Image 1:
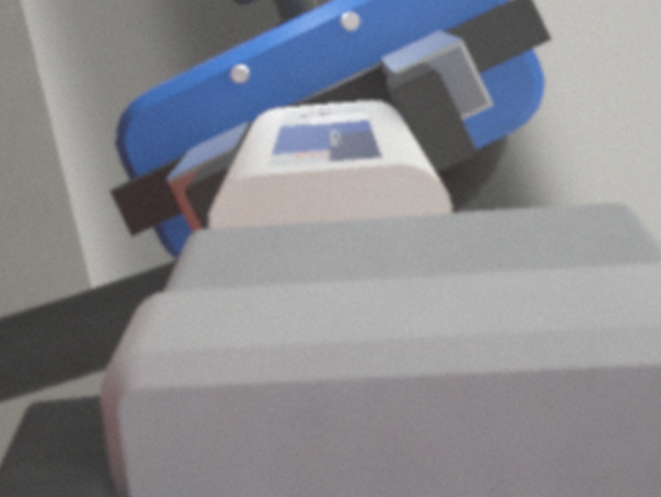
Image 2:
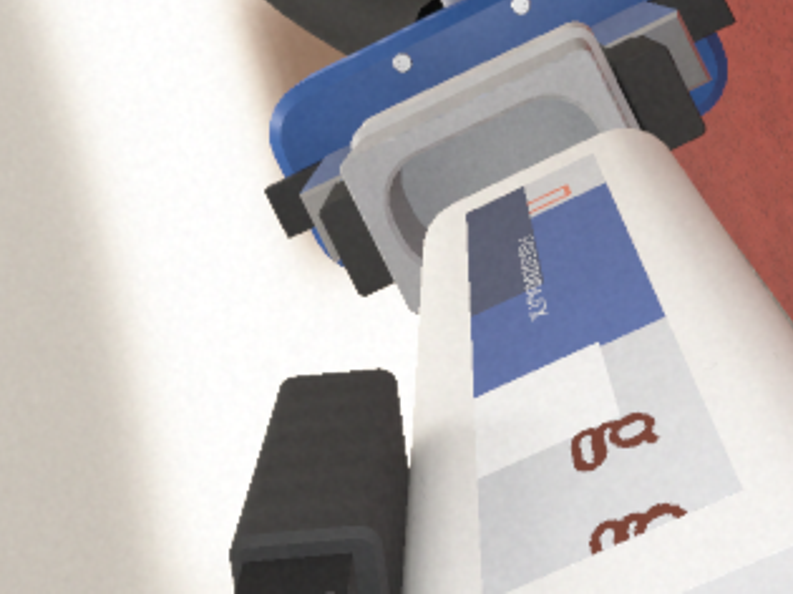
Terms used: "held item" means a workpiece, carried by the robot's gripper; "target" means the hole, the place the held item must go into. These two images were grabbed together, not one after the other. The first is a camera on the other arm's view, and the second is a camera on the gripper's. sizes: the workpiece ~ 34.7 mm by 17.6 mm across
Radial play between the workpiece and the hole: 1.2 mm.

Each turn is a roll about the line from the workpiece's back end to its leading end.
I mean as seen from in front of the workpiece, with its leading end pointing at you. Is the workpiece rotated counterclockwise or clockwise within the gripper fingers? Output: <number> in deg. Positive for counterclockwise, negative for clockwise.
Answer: -21
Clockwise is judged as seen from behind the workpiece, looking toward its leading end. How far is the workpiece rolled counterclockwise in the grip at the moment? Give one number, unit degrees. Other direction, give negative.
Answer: +21
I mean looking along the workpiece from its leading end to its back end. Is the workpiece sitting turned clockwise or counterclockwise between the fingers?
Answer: clockwise
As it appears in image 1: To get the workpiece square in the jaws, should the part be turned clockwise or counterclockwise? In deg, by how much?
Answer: counterclockwise, 21 degrees
